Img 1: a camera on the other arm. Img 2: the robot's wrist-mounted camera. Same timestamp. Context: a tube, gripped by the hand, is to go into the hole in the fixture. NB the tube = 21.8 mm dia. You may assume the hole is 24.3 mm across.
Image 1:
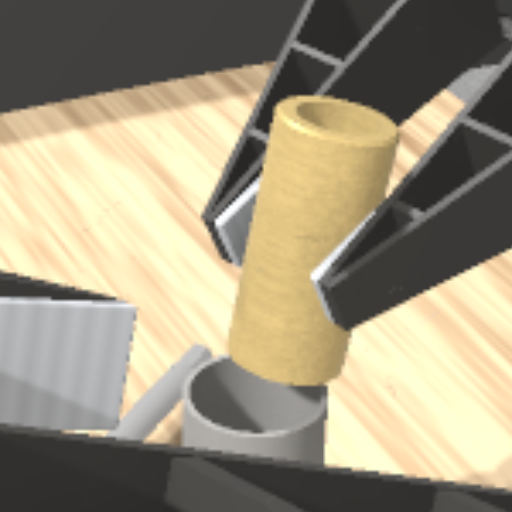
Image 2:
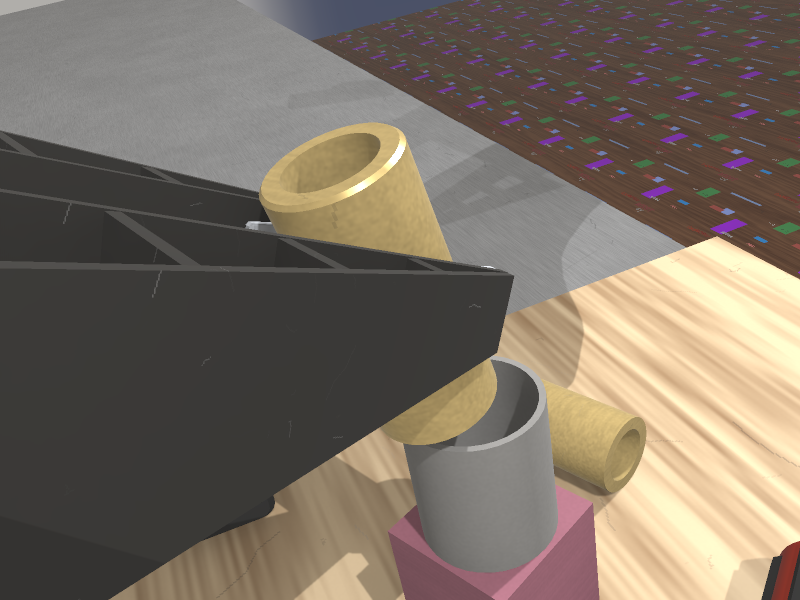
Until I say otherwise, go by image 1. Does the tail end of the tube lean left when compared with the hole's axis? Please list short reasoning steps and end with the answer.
Leading end at (284, 354)
30 mm back along its center line: (318, 206)
If it were straight, that would be at (291, 211)
The difference has a component of 27.0 px right
At about 5.78 px/mm, that's 27.0 / 5.78 = 4.7 mm
Its tail end leans asin(4.7 / 30) = 9° that way, so its leading end points left
Answer: No
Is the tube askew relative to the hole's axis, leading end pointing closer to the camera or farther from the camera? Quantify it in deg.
Closer, 7 degrees
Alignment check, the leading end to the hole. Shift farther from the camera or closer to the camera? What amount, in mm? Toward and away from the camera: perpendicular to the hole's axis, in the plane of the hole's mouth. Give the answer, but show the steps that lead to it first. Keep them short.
Image 1: leading end at (284, 354), hole at (255, 392)
Image 2: leading end at (435, 395), hole at (470, 399)
Let g be the gap along the axis, d the offset away from image 1's camera, and s the offset to the right in image 1
s ≈ 5.1 mm
In image 1 it looks 7.1 mm out along the axis: 0.81 g + 0.59 d - 0.01 s = 7.1
In image 2 it looks 1.7 mm out along the axis: 0.78 g - 0.62 d + 0.1 s = 1.7
Solving: g = 5.3 mm, d = 4.8 mm
Answer: Closer, 4.8 mm
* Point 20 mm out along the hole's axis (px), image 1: (258, 300)
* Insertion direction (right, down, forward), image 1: [-0.03, 0.77, 0.64]
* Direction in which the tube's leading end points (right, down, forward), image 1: [-0.19, 0.82, 0.54]
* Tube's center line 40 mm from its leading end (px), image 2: (347, 202)
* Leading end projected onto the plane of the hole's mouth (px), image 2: (439, 419)
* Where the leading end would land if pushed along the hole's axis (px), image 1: (283, 378)
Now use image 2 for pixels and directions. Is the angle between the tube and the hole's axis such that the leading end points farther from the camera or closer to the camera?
Farther
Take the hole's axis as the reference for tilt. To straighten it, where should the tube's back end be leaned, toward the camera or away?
It should be leaned away from the camera.
